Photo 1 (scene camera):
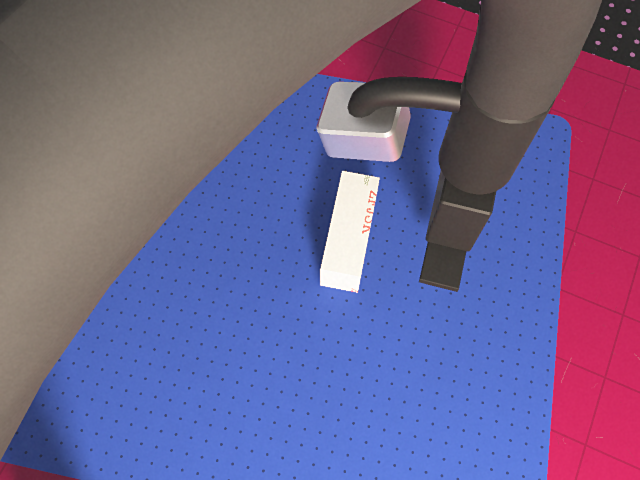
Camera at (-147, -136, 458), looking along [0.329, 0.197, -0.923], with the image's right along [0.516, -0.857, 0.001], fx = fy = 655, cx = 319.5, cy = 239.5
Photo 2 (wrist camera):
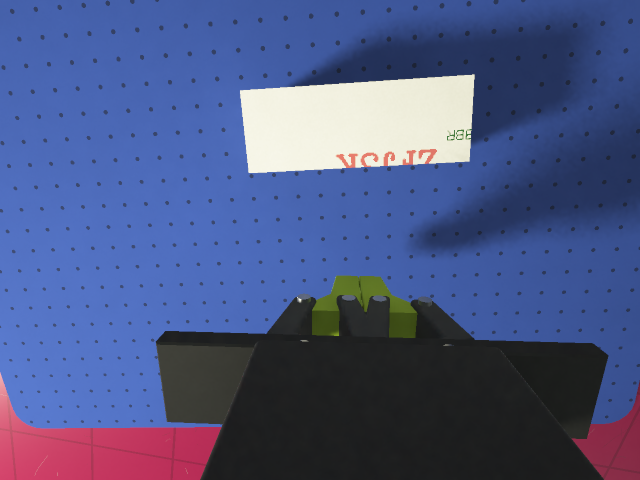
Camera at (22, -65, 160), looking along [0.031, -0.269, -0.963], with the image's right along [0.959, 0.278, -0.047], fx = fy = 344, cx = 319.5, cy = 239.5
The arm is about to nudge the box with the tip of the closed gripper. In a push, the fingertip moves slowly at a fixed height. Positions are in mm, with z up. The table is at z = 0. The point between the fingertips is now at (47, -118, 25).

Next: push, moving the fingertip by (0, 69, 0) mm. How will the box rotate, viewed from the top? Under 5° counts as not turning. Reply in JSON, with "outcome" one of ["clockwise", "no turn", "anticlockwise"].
{"outcome": "anticlockwise"}

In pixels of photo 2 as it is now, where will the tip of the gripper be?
(416, 122)

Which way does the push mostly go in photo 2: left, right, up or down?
up

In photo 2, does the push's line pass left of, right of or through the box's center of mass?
Right of it

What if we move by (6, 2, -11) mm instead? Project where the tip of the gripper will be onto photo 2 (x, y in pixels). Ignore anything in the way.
(370, 277)

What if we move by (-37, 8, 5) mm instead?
(275, 248)

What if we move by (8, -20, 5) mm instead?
(361, 339)
